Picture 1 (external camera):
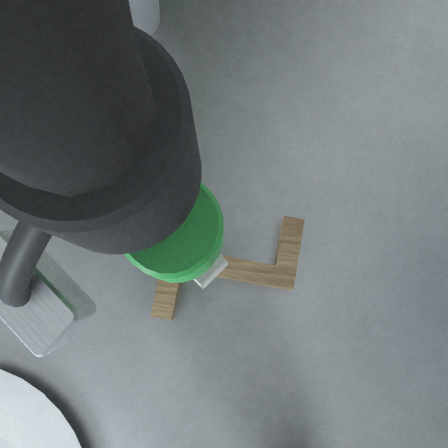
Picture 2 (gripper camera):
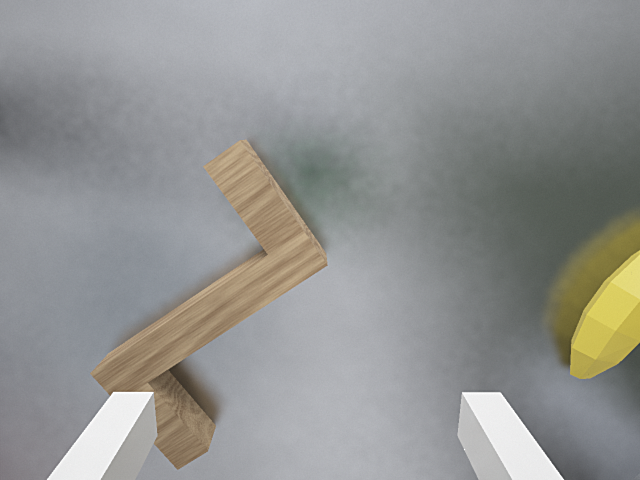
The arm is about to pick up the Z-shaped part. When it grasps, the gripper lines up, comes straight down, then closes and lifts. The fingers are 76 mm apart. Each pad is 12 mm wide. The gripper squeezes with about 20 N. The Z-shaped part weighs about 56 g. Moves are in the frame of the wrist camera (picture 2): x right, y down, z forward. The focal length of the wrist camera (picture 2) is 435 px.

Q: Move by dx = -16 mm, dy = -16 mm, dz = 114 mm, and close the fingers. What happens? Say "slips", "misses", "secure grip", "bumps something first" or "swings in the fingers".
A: bumps something first

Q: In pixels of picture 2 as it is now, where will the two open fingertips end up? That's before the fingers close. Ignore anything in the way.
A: (208, 292) and (357, 293)

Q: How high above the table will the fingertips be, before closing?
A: 6 mm

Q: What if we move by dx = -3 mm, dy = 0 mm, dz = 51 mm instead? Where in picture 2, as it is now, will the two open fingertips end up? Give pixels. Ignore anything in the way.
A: (200, 358) and (407, 358)

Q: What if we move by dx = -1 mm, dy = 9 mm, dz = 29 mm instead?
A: (187, 404) and (427, 404)

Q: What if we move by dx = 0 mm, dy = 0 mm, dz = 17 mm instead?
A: (178, 389) and (440, 390)

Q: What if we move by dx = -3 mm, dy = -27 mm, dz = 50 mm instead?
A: (199, 285) and (408, 286)

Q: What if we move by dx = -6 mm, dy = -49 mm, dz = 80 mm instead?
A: (210, 226) and (385, 228)
